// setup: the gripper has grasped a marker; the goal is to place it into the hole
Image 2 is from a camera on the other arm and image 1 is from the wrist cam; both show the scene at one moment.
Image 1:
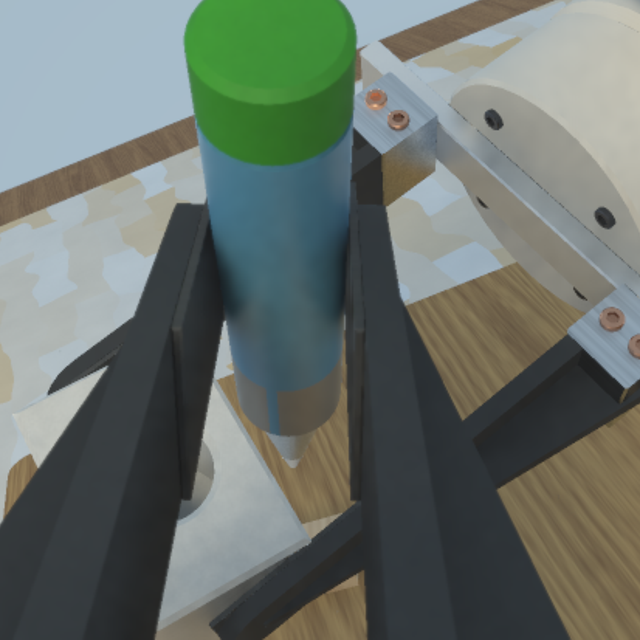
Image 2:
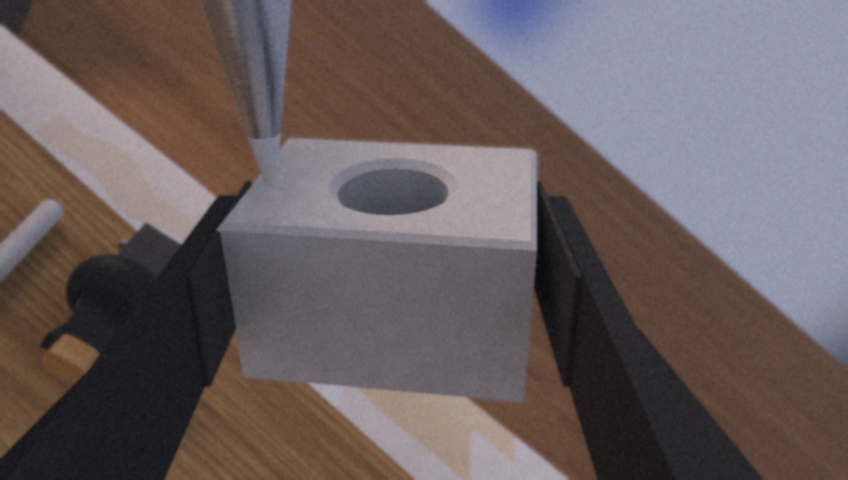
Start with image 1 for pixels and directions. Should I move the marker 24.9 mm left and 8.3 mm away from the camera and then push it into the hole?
Yes. It's already straight, so go ahead.
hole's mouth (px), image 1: (160, 470)
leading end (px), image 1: (293, 463)
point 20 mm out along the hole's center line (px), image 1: (146, 431)
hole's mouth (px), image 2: (392, 184)
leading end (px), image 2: (270, 183)
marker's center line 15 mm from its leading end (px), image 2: (258, 90)
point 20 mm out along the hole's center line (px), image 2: (389, 79)
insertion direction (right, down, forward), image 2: [0.01, 0.86, 0.51]
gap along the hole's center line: 9.7 mm
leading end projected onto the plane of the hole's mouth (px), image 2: (277, 237)
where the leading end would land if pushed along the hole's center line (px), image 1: (294, 481)
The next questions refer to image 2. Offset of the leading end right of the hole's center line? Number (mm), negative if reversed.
-20.5
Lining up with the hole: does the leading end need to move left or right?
right
